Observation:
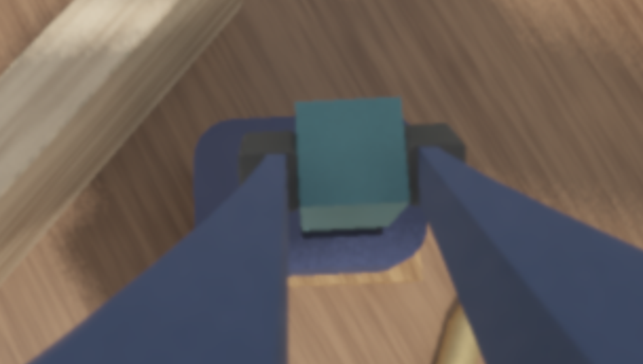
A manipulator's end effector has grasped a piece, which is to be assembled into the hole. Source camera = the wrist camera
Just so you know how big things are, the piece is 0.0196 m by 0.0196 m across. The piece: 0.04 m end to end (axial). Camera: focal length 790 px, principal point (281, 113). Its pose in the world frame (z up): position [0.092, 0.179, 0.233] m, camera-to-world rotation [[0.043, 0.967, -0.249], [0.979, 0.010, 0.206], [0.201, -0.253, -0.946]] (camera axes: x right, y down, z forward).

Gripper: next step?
It's lined up and straight, so push it straight in.
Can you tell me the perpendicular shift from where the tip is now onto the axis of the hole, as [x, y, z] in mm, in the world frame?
[0.2, 0.0, 0.0]
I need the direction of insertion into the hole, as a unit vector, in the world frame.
[0.00, 0.23, -0.97]
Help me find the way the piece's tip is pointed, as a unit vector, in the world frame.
[0.00, 0.23, -0.97]
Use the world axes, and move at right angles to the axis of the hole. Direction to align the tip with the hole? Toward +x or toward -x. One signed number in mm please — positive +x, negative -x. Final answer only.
0
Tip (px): (342, 185)
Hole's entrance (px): (340, 196)
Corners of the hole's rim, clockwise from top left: (298, 159), (377, 155), (383, 235), (302, 239)
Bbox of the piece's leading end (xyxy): [298, 142, 388, 230]
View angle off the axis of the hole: 9 deg
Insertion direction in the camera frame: [0.03, 0.25, 0.97]
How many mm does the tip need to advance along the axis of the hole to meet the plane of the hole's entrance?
Unclear from nearly end-on: roughly 2 to 23 mm. A look from the side would settle it.
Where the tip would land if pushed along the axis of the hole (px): (339, 196)
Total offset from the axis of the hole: 0 mm
